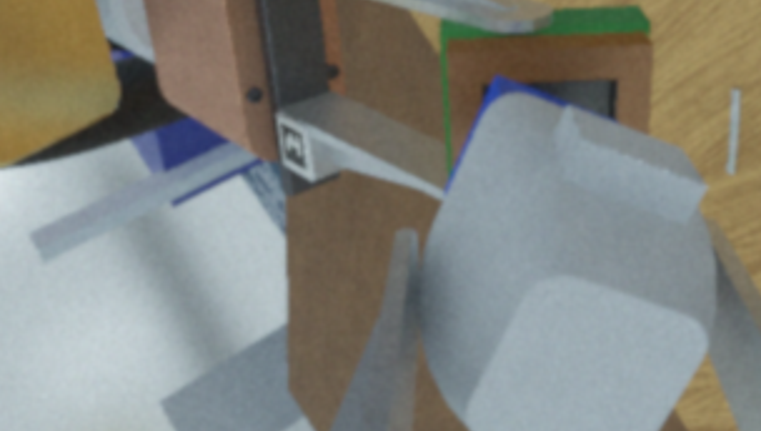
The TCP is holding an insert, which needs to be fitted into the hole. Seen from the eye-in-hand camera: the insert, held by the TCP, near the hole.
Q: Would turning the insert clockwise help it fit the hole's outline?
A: No.
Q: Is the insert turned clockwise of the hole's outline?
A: Yes.
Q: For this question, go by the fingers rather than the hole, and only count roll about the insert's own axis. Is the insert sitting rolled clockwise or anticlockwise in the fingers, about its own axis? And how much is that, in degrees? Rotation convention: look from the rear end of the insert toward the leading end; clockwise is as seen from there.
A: clockwise, 25°
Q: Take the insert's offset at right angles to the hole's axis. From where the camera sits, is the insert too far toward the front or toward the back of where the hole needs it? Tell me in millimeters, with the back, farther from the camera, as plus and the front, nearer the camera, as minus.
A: -4.5 mm
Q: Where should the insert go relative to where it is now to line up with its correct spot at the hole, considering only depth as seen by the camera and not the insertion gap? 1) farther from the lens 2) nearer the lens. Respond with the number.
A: 1
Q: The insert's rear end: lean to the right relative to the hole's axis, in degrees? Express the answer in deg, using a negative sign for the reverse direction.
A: 2
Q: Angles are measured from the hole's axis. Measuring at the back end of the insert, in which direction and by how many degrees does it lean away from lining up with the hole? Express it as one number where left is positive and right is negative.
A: -2°
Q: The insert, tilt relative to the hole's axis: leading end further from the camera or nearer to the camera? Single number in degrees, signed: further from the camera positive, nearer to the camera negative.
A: 1
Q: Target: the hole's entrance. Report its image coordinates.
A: x=550, y=143
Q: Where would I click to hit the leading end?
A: x=530, y=153
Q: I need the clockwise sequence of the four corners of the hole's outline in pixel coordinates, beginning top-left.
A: x=484, y=86, x=616, y=80, x=612, y=197, x=488, y=202
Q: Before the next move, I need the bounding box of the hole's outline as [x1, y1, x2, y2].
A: [484, 80, 616, 202]
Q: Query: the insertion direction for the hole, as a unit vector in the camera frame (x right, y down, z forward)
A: [-0.02, -0.39, 0.92]
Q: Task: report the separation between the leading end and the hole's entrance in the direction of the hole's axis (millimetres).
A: 12.0 mm
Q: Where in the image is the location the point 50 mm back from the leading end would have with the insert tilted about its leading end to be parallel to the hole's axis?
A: x=559, y=330
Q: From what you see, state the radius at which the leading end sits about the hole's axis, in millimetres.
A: 6.1 mm
